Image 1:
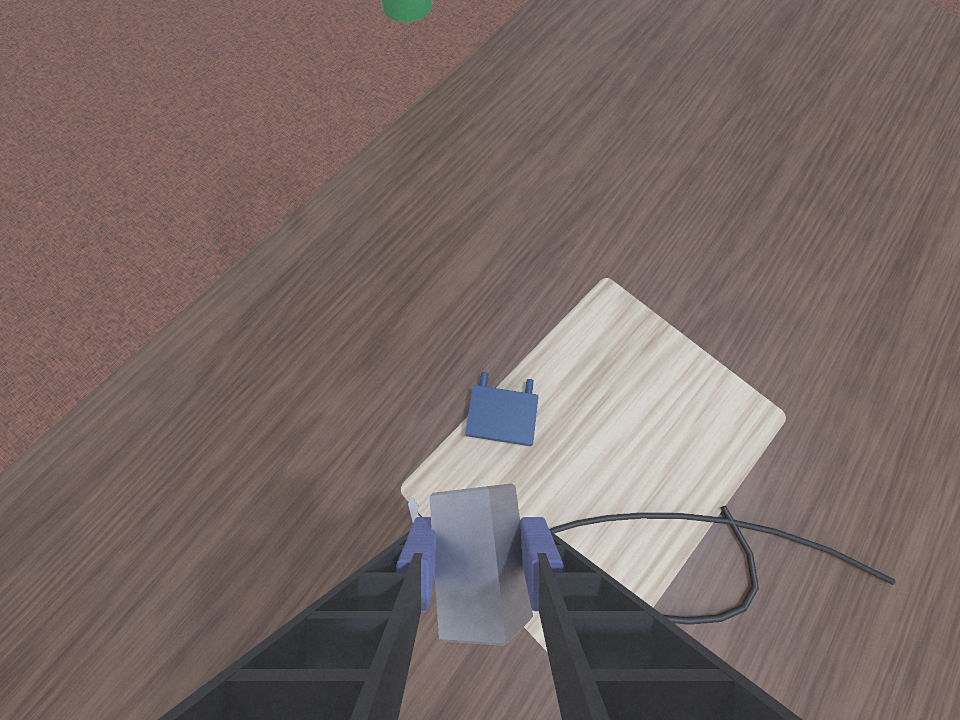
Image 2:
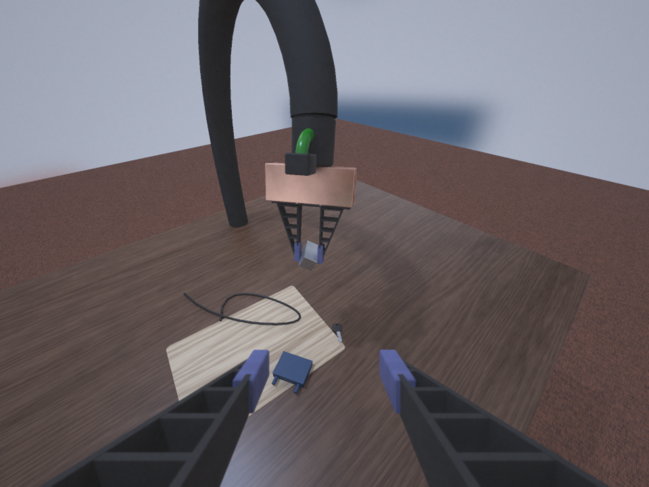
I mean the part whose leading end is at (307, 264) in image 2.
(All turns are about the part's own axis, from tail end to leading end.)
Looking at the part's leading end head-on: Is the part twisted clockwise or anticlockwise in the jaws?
Clockwise
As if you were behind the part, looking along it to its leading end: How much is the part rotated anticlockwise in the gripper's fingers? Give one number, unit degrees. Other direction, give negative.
27
